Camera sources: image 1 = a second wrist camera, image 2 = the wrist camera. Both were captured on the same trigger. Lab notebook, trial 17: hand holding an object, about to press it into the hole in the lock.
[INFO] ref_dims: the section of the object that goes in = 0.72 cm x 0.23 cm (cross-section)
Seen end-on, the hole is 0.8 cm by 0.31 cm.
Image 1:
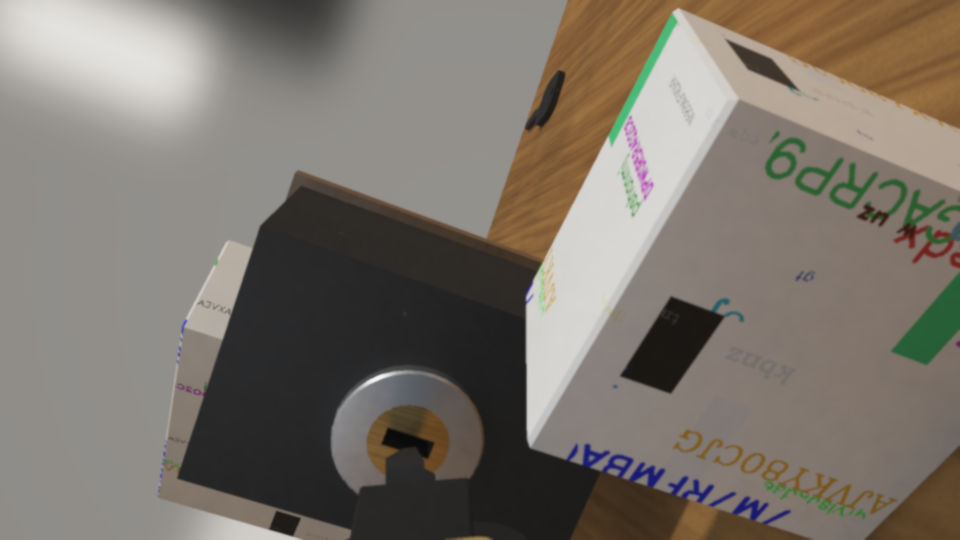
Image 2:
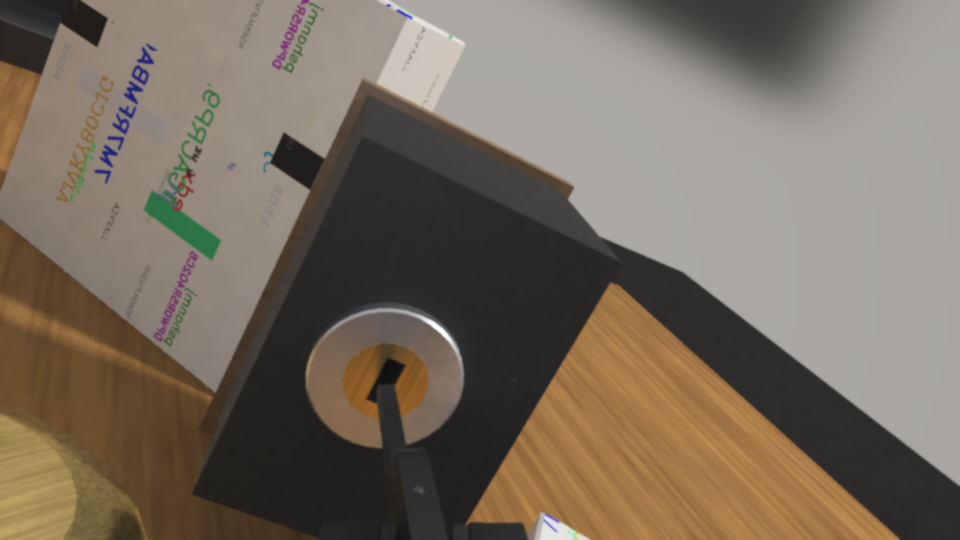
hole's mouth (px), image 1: (408,443)
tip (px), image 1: (409,454)
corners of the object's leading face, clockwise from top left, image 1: (402,448), (416,446), (417,461), (403,462)
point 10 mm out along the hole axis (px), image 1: (407,473)
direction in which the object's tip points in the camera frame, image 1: [-0.11, -0.16, 0.98]
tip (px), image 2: (384,395)
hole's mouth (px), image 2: (385,382)
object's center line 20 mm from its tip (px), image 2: (398,476)
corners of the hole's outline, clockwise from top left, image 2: (387,357), (406,364), (383,406), (365,399)
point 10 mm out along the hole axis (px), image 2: (386,414)
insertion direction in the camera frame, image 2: [-0.11, -0.34, 0.93]
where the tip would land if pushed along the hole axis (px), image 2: (384,383)
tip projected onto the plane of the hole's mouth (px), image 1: (409,444)

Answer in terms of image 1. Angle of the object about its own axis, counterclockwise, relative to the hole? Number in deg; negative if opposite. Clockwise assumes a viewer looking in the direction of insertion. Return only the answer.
25

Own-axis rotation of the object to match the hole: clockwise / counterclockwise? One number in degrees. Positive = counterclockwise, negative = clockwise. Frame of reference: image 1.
-25

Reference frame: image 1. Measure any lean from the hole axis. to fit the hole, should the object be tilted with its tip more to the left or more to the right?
right

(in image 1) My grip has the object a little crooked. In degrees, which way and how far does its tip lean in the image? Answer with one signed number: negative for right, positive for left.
2°

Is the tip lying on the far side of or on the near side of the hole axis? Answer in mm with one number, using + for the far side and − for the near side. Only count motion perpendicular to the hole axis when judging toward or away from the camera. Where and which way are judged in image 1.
0.1

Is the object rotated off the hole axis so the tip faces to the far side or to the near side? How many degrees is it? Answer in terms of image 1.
5 deg to the far side
